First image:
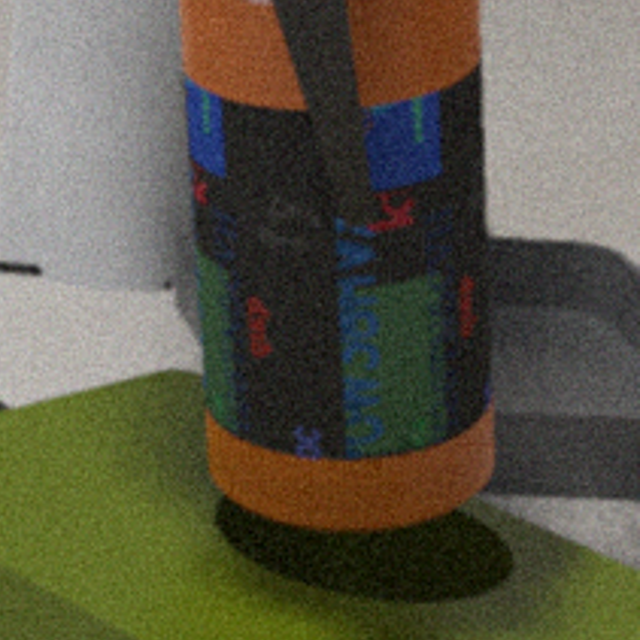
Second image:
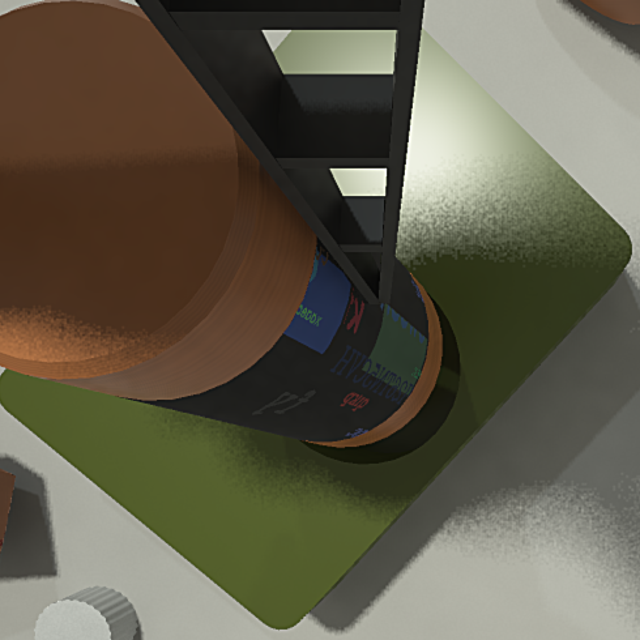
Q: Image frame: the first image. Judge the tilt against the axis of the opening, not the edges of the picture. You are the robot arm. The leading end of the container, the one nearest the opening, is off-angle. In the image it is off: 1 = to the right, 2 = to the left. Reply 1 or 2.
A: 1
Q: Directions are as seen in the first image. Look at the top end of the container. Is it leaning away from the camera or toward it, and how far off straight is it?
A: Toward the camera, 7 degrees
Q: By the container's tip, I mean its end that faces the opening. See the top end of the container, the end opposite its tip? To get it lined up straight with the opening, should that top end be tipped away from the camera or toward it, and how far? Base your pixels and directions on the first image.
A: Away from the camera, 7 degrees.
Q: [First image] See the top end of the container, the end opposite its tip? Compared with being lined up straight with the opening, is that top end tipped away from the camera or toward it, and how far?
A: Toward the camera, 7 degrees.
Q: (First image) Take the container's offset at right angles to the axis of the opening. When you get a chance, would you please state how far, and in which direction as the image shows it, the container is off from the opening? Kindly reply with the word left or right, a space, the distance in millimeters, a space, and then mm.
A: left 4.2 mm
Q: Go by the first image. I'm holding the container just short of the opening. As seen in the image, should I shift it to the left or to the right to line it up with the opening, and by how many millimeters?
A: To the right, 4.2 mm
